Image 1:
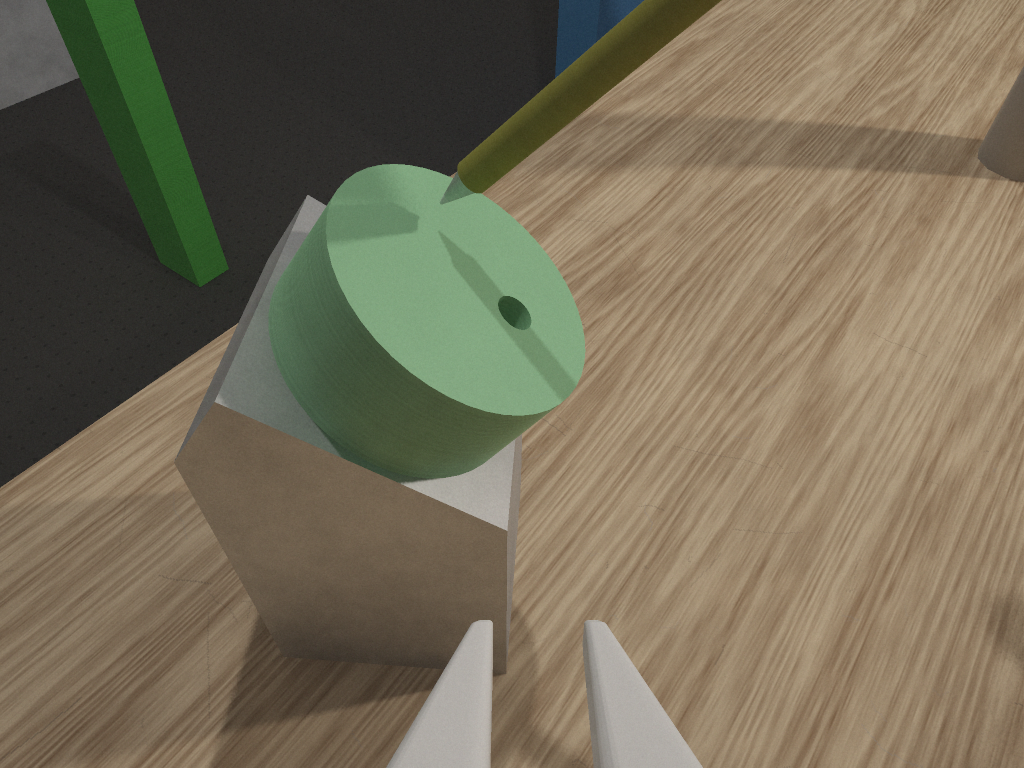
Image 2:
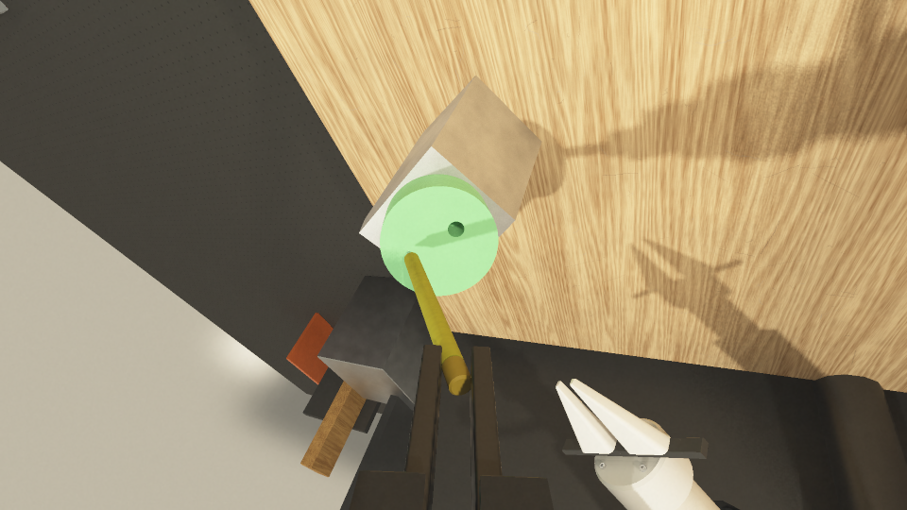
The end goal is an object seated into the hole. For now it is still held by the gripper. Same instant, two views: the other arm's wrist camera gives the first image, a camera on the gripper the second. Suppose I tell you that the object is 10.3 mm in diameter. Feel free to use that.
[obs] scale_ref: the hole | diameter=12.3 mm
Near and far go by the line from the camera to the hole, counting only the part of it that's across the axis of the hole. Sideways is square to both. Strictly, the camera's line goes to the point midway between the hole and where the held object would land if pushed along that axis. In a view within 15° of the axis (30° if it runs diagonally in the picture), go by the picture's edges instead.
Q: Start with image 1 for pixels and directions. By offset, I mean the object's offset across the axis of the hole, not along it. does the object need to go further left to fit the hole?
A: no
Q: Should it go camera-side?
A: Yes.
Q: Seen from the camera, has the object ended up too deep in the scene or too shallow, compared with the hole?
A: Too deep
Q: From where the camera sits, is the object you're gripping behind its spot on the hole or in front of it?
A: Behind
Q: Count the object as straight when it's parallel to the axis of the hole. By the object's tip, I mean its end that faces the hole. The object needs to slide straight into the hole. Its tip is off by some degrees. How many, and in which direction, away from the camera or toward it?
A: 5 degrees, away from the camera.
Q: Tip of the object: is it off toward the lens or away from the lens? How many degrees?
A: Away from the lens, 5°
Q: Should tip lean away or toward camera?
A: toward
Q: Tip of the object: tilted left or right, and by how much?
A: Left by 9°
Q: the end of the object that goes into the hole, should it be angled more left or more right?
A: right
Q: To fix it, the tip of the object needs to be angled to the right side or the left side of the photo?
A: It needs to be angled to the right side.
